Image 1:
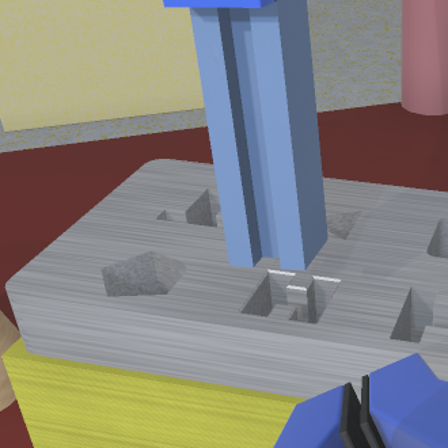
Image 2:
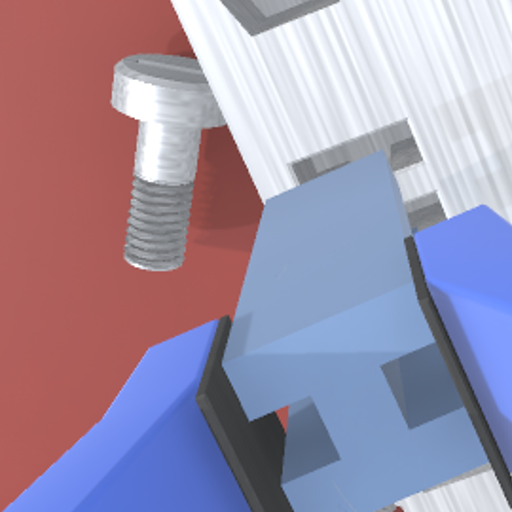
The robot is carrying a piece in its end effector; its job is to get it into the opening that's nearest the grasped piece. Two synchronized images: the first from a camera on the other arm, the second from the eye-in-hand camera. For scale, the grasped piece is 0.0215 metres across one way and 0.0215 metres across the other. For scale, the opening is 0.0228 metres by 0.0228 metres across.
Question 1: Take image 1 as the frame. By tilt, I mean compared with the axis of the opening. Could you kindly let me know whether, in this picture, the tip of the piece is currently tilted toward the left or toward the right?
The tip is tilted toward the right.
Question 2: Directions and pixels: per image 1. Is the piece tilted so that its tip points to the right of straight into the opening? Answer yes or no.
yes
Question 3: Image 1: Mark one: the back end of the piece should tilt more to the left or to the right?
right
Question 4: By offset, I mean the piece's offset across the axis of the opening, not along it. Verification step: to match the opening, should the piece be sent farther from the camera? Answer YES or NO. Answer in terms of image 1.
YES
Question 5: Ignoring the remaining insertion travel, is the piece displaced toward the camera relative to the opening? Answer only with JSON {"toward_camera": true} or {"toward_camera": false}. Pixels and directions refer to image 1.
{"toward_camera": true}
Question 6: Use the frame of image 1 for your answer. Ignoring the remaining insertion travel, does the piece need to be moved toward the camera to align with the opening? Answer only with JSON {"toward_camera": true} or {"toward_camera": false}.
{"toward_camera": false}
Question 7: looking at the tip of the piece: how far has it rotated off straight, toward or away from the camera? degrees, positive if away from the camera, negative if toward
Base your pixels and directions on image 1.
-7°
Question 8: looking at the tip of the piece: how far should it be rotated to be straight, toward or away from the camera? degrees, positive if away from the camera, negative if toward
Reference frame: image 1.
+7°
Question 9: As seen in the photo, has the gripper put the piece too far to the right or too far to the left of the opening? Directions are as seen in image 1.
It has put it too far to the left.
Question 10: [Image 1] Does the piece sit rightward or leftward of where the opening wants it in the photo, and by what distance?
Leftward, 1.9 mm
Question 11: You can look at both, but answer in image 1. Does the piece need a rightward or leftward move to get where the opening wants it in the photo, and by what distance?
Rightward, 1.9 mm
